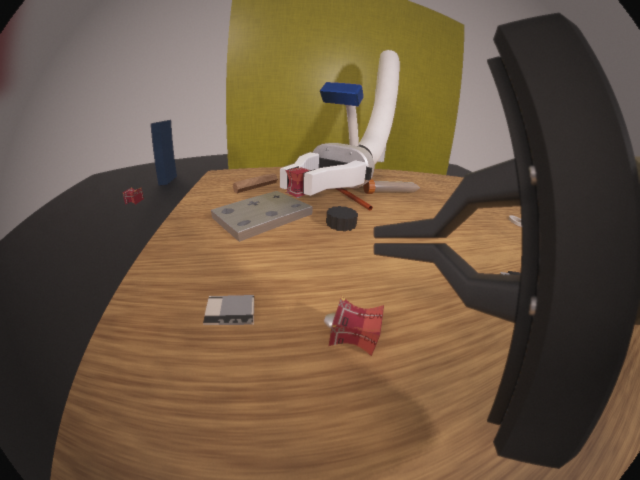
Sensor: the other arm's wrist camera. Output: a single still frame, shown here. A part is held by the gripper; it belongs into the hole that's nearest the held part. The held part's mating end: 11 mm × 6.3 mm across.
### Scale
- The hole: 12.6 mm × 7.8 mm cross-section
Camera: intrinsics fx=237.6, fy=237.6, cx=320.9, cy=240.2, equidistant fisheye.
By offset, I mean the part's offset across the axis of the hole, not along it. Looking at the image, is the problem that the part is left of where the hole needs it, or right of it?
It's right of it.

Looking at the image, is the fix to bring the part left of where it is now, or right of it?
The fix is to bring it left.
